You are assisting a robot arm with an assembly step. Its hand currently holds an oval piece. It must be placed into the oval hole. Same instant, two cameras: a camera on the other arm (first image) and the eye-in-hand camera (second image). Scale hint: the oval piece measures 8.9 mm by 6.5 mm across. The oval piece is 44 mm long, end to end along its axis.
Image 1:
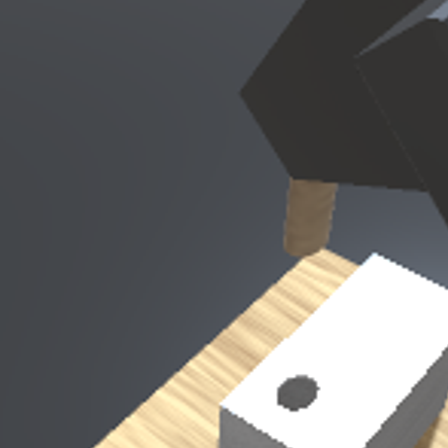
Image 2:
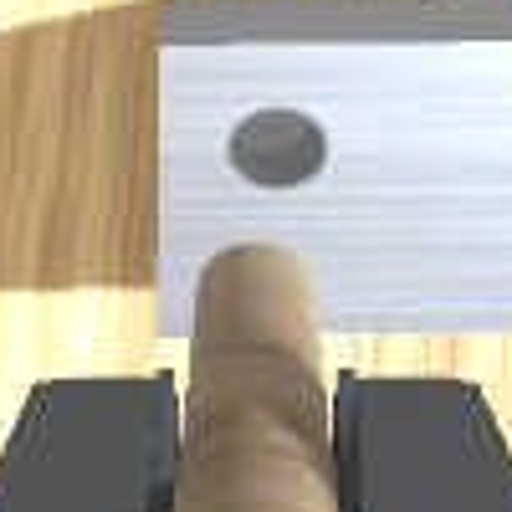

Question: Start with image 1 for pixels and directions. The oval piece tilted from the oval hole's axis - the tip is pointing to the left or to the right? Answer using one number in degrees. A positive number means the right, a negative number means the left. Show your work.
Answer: Tip at (306, 239)
10 mm back along its center line: (312, 190)
If it were straight, that would be at (313, 188)
The difference has a component of 0.4 px to the left
At about 6.58 px/mm, that's 0.4 / 6.58 = 0.1 mm
Its rear end leans asin(0.1 / 10) = 1° that way, so its tip points to the right
Answer: 1

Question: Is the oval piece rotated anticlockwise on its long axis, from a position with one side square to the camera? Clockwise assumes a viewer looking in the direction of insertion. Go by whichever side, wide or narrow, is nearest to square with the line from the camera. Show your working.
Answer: Across its tip, its midline runs from (289, 230) to (322, 248)
Square to the camera, that would run from (286, 237) to (326, 241)
So it's rolled about 29° clockwise
Answer: No

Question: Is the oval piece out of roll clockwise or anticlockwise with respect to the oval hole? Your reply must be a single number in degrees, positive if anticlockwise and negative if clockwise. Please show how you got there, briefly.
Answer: Across its tip, its midline runs from (289, 230) to (322, 248)
Matched to the oval hole, that would run from (289, 230) to (322, 248)
So it's rolled about 0°
Answer: 0

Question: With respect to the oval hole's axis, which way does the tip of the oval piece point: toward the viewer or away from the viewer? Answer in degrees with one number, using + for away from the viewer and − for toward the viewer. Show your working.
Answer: Tip at (306, 239)
10 mm back along its center line: (312, 190)
If it were straight, that would be at (313, 188)
The difference has a component of 2.4 px toward the viewer
At about 3.96 px/mm, that's 2.4 / 3.96 = 0.6 mm
Its rear end leans asin(0.6 / 10) = 3° that way, so its tip points away from the viewer
Answer: 3

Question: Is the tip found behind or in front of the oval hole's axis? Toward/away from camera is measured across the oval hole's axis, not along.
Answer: In front

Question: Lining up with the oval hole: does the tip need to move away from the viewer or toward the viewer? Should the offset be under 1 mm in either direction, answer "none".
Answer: Away
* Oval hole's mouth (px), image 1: (297, 392)
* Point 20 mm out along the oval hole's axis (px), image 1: (308, 321)
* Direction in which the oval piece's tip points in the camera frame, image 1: [-0.05, 0.61, 0.79]
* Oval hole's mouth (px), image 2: (277, 148)
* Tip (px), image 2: (255, 288)
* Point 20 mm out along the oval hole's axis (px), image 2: (293, 205)
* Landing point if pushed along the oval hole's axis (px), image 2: (232, 147)
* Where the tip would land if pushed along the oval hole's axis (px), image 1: (283, 406)

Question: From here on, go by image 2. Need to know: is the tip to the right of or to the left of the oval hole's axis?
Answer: Left

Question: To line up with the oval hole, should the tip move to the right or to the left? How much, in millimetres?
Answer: 4.6 mm right
